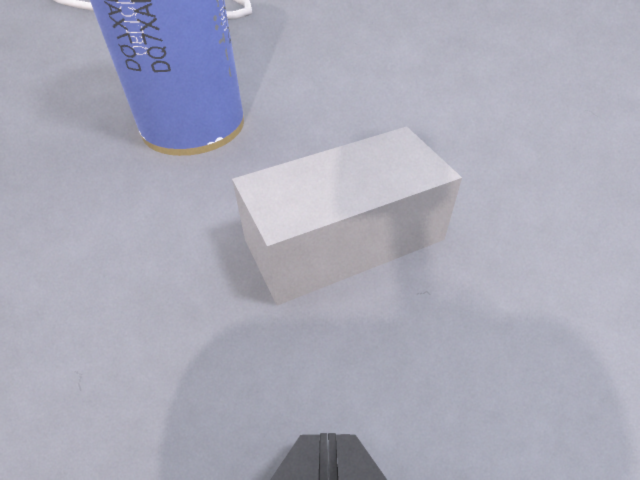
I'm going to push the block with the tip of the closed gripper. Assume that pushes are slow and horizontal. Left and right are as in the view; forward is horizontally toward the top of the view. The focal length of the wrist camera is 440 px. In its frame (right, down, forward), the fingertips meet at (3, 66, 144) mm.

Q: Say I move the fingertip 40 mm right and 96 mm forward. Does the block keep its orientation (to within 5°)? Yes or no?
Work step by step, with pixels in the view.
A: The push goes from (327, 442) to (410, 228).
In the view, it goes mostly up.
The center of mass is at (345, 211). Projected to the push's height, it's at (344, 226).
The push's line passes right of the center of mass.
Pushing up, right of the center of mass, turns it counterclockwise.
Answer: No

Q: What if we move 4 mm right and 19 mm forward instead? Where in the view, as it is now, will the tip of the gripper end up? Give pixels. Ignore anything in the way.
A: (338, 385)
